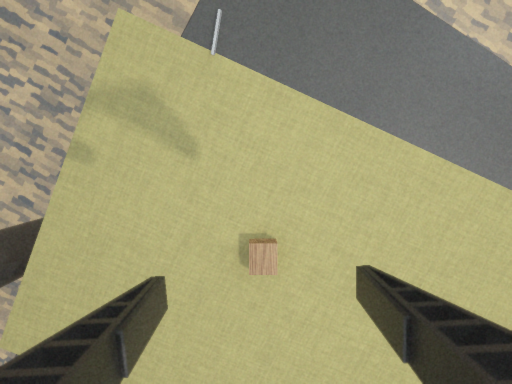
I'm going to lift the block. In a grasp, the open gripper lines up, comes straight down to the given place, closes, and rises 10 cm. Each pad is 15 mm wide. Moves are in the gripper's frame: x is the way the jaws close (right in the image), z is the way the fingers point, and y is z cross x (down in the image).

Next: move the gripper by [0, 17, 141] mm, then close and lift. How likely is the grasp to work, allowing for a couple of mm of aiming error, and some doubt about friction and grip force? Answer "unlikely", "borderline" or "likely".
borderline

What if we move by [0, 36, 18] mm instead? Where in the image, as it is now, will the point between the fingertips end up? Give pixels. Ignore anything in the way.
[263, 335]

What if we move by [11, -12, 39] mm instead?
[277, 234]

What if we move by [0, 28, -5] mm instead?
[264, 354]

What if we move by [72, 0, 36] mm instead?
[385, 251]

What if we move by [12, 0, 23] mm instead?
[283, 265]

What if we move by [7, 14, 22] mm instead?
[275, 291]

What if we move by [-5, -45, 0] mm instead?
[242, 185]

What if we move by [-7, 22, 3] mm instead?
[247, 329]
